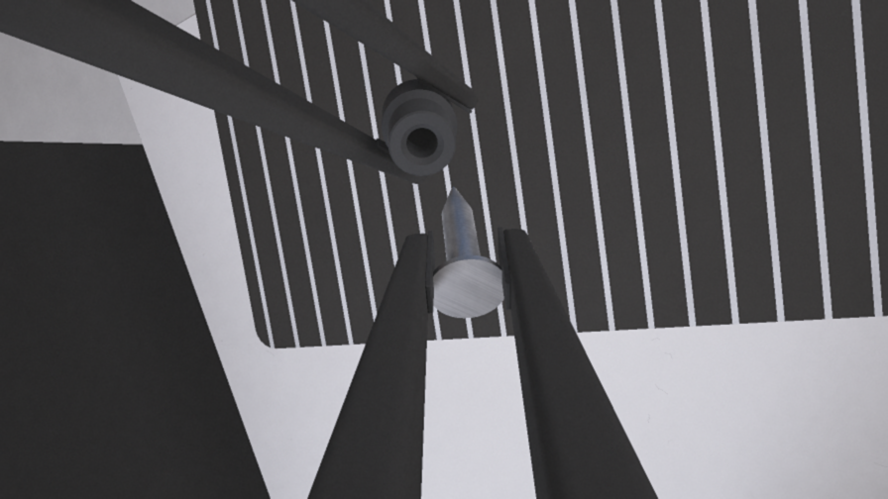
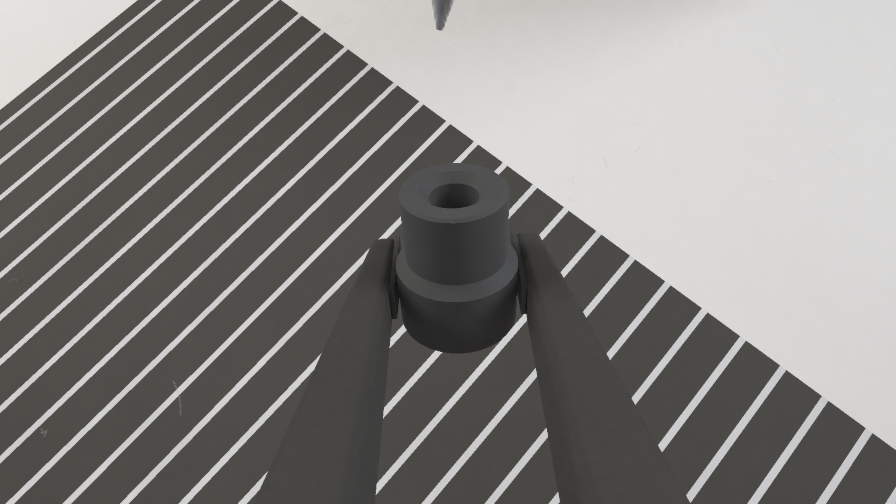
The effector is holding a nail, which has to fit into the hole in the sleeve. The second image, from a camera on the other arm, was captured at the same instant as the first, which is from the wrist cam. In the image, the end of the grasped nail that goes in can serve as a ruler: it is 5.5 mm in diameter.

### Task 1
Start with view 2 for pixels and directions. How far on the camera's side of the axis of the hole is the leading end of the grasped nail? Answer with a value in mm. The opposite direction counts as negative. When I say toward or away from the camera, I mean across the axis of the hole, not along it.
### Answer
-5
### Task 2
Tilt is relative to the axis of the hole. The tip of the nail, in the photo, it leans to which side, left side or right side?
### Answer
left
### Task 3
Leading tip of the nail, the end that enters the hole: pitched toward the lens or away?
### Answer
Toward the lens
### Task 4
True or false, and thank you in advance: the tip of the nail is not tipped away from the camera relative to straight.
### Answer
True
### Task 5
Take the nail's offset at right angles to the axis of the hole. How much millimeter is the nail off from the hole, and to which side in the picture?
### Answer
1 mm to the left
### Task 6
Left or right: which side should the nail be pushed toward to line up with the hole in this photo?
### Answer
right
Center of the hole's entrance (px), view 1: [422, 145]
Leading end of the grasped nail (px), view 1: [453, 188]
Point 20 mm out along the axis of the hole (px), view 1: [428, 180]
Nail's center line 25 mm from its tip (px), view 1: [466, 275]
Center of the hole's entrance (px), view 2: [453, 188]
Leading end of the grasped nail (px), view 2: [439, 29]
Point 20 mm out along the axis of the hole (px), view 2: [447, 35]
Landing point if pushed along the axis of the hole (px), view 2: [446, 169]
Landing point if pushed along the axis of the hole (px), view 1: [444, 153]
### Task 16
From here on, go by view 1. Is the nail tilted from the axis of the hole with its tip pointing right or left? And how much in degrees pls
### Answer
Right, 3 degrees
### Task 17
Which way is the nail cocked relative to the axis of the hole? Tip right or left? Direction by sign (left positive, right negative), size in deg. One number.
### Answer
-3
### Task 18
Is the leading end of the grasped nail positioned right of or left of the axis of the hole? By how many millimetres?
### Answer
Right, 4 mm
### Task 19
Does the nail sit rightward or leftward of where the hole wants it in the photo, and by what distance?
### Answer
Rightward, 4 mm
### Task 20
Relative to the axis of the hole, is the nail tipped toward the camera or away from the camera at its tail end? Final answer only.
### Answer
Away
